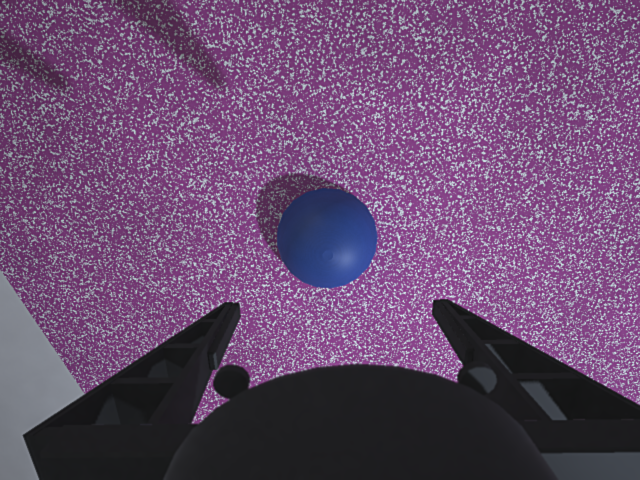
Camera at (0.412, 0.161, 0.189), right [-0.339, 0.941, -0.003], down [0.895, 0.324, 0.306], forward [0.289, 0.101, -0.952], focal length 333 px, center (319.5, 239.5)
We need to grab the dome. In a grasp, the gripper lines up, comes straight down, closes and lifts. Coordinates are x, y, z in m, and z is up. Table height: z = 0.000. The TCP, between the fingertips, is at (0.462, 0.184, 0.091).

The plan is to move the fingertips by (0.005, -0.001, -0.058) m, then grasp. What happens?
The fingers miss it, and close on air.

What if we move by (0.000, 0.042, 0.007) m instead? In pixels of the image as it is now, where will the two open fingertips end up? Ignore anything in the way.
(359, 358) and (555, 356)

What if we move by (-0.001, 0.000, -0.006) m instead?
(245, 298) and (427, 296)
